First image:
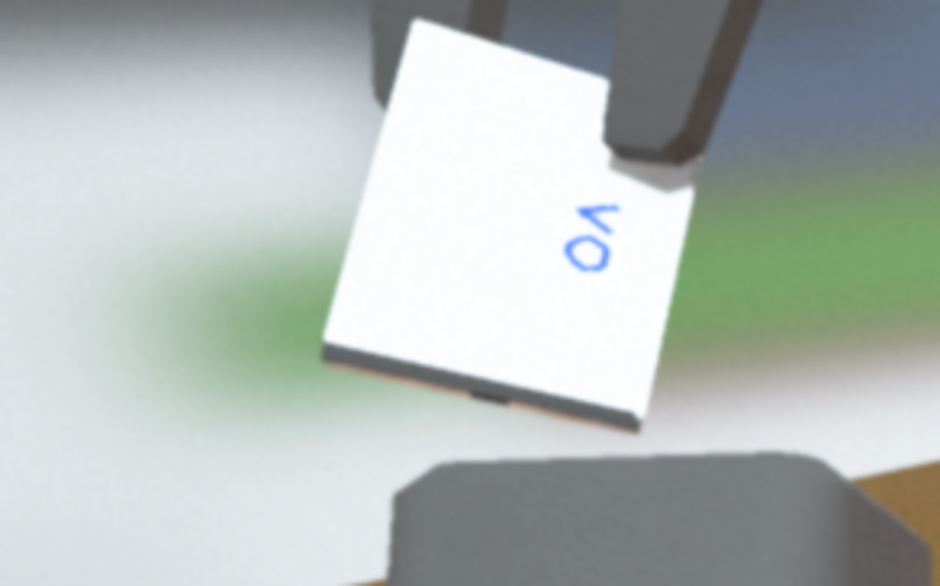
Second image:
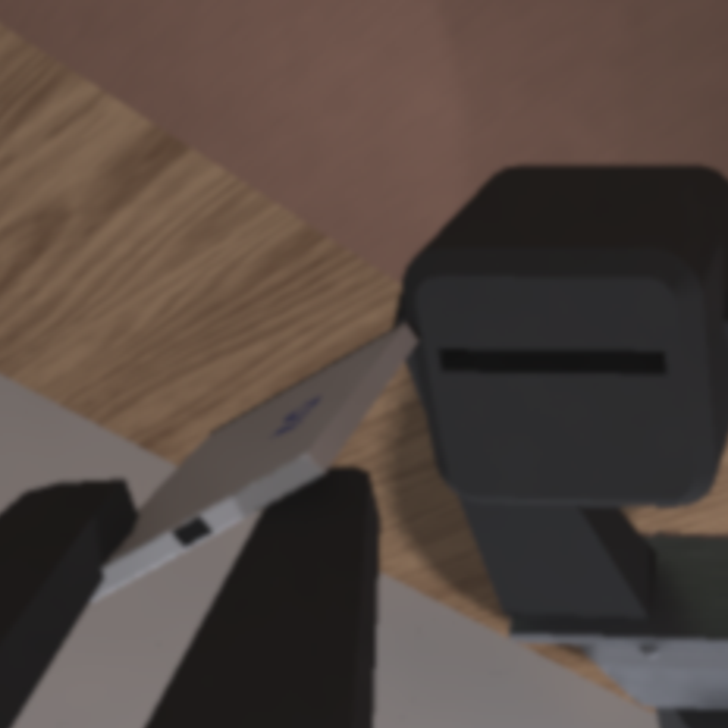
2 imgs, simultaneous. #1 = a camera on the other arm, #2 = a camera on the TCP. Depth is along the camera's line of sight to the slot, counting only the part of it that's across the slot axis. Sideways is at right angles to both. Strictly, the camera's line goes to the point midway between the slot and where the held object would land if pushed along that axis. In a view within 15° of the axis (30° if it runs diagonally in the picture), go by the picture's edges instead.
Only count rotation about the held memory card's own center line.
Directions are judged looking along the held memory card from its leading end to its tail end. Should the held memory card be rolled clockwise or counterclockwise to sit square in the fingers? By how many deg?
Counterclockwise, 27°
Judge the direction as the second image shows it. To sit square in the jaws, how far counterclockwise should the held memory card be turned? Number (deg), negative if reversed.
-27
